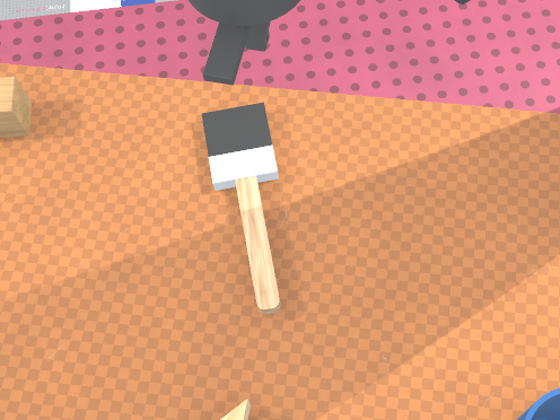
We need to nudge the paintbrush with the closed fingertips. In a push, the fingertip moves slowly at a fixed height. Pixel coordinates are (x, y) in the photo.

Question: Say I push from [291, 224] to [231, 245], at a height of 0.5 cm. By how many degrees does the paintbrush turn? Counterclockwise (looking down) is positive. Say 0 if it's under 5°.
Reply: -22
